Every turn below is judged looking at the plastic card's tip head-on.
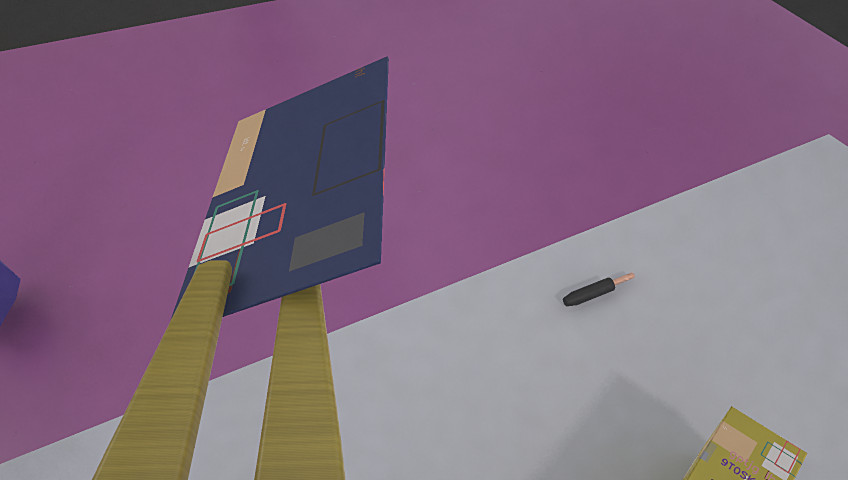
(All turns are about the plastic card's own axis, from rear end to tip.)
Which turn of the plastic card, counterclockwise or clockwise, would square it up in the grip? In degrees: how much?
Counterclockwise, 23 degrees
